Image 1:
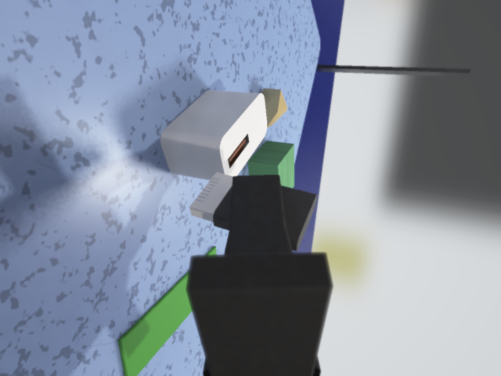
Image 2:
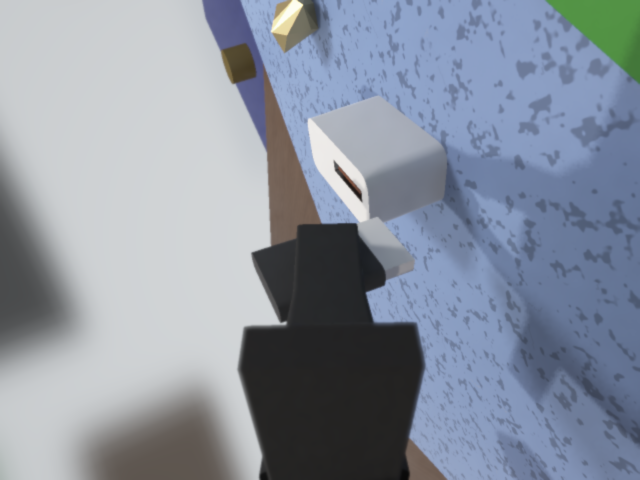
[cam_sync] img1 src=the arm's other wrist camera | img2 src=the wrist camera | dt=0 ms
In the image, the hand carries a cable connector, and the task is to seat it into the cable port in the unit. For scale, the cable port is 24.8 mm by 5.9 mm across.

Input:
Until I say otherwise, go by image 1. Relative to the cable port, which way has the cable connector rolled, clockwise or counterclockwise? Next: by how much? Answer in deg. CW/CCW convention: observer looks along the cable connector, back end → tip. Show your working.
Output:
Across its tip, its midline runs from [189, 211] to [216, 175]
Matched to the cable port, that would run from [189, 211] to [216, 176]
So it's rolled about 0°
Answer: 0°
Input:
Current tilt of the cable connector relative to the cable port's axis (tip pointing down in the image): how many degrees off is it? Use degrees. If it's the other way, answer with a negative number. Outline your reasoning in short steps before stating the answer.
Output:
Tip at [204, 192]
30 mm back along its center line: [269, 210]
If it were straight, that would be at [268, 205]
The difference has a component of 5.7 px down in the image
At about 2.47 px/mm, that's 5.7 / 2.47 = 2.3 mm
Its back end leans asin(2.3 / 30) = 4° that way, so its tip points up in the image
Answer: -4
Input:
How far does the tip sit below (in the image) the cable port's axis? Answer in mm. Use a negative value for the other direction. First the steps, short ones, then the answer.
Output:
Tip at [204, 192], cable port at [239, 150]
Gap along the axis ≈ 0.4 mm
Pushed straight in, it lands at [203, 192]
Its miss has a component of 47.1 px down in the image
Scale that way ≈ 2.12 px/mm
Offset = 47.1 / 2.12 = 22.2 mm
Answer: 22.2
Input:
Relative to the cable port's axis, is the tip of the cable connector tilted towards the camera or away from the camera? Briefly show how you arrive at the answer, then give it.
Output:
If it were straight, the cable connector would be seen about 61° from end-on
It's seen about 65° from end-on
Its back end leans 65 - 61 = 4° away from the camera, so its tip points towards the camera
Answer: towards
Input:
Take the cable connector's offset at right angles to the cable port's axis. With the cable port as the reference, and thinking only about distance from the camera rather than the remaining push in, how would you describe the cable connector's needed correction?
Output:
Further from the camera
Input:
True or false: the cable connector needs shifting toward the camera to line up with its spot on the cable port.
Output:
False
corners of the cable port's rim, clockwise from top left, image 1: [248, 132], [249, 142], [229, 169], [227, 159]
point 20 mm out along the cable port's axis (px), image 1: [276, 155]
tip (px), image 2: [395, 242]
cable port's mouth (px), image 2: [347, 180]
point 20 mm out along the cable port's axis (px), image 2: [300, 197]
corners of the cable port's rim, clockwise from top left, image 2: [333, 158], [361, 191], [362, 203], [334, 170]
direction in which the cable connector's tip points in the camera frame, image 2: [0.92, -0.29, 0.28]
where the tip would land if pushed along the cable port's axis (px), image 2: [396, 241]
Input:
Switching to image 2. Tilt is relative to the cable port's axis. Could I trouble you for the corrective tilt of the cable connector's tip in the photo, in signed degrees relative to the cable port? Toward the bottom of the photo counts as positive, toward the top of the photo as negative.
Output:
-4°
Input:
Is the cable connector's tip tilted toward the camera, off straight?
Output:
No.
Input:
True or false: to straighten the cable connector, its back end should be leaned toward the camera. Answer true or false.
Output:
false
